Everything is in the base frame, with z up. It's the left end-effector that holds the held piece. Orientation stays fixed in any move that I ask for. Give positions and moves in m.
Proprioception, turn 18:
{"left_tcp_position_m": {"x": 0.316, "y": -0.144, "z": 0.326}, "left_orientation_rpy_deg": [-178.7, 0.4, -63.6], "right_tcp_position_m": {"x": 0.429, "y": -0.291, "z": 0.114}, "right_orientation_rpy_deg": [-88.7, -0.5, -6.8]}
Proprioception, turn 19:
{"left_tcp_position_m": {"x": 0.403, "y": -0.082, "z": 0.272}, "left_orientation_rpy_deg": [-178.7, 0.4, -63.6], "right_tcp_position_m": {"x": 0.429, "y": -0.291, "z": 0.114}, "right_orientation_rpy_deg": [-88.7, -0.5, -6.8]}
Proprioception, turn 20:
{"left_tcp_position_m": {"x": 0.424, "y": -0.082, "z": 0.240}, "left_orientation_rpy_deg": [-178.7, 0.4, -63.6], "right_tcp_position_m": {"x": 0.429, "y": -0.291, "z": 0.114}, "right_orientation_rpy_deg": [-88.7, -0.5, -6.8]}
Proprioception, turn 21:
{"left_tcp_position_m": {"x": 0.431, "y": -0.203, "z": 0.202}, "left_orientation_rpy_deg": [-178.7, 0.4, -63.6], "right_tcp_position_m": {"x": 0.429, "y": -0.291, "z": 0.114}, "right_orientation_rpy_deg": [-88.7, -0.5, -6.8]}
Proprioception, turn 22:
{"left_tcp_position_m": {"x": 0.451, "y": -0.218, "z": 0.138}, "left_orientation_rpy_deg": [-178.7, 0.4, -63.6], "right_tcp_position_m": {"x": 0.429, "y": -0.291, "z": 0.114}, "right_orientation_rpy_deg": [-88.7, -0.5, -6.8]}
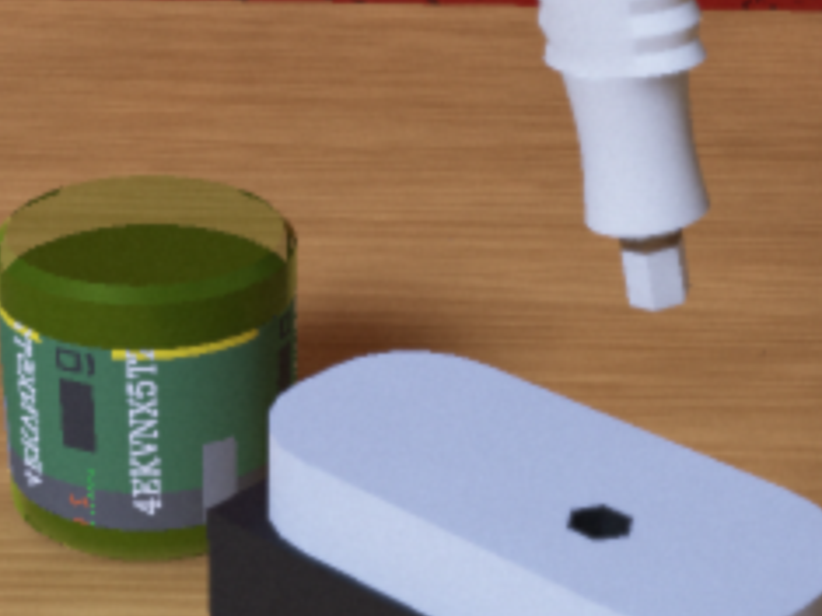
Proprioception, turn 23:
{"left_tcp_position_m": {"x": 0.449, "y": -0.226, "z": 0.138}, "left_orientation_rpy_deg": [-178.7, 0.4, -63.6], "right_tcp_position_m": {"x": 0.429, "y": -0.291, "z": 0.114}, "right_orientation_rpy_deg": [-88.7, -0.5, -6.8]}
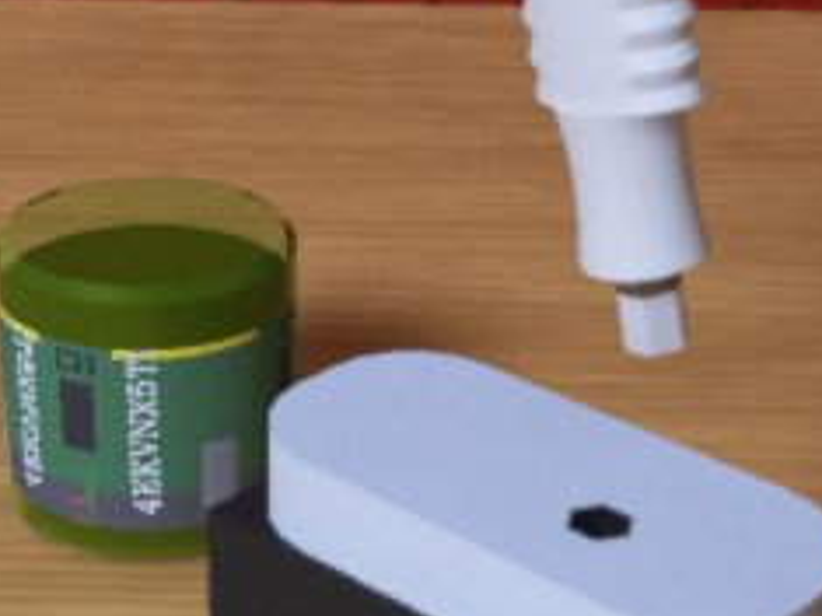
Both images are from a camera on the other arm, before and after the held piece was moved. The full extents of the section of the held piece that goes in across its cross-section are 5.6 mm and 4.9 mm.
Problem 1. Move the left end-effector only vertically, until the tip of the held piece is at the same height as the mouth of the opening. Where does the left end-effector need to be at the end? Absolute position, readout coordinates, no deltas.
{"x": 0.449, "y": -0.226, "z": 0.119}
